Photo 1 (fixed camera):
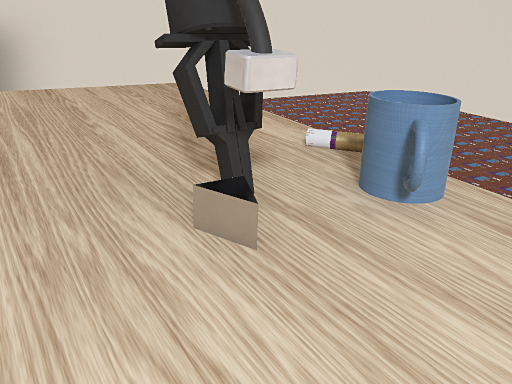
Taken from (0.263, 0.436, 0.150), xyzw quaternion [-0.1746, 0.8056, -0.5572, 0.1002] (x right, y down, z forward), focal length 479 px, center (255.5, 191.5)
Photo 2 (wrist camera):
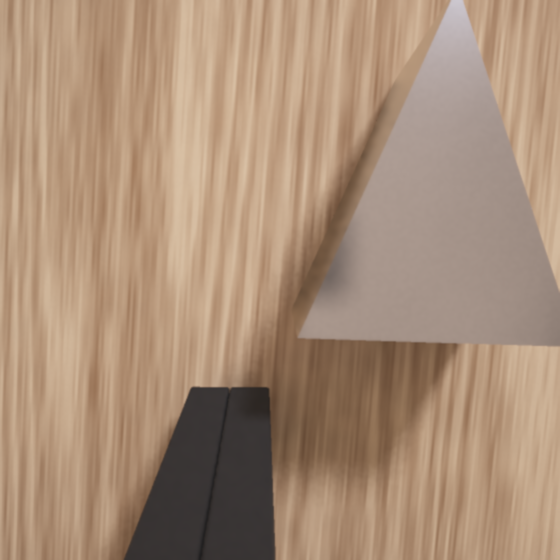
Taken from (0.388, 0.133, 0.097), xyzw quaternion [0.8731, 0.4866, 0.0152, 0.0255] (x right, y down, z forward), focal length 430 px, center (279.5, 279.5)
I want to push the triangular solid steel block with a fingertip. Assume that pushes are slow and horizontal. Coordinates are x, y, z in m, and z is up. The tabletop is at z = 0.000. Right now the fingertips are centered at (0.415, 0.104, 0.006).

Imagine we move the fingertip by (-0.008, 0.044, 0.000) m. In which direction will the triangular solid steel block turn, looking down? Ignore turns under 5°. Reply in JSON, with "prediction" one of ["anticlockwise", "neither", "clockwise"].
{"prediction": "neither"}

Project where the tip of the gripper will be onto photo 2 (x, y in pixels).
(387, 287)
